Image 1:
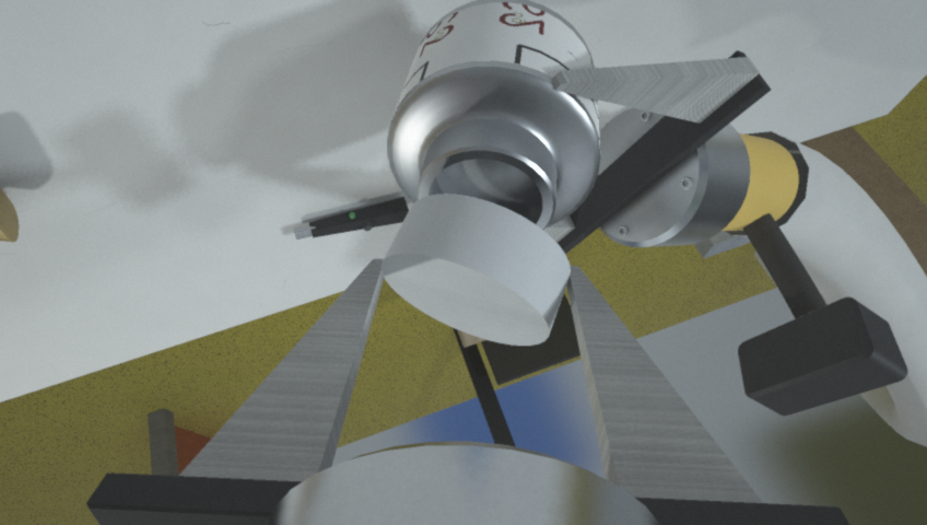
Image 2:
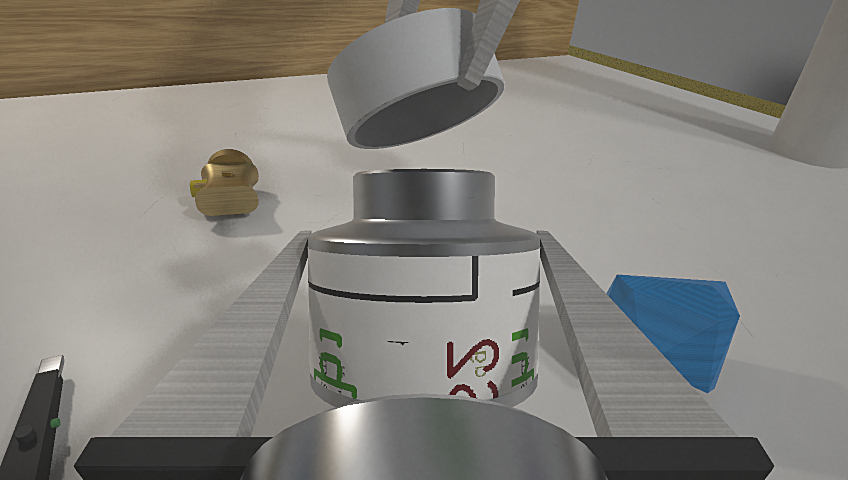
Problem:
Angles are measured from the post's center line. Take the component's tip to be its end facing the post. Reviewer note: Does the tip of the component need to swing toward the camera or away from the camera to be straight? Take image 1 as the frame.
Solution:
The tip needs to swing 14° away from the camera.
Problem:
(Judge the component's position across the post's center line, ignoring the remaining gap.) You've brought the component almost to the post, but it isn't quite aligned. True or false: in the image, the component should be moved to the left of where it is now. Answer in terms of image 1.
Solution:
True
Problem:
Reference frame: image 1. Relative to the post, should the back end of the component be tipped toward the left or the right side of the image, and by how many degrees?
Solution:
Toward the right side, 14 degrees
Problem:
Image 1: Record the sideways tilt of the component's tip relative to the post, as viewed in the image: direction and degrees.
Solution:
Right, 14°
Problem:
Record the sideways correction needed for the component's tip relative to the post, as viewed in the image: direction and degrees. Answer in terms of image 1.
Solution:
Left, 14°
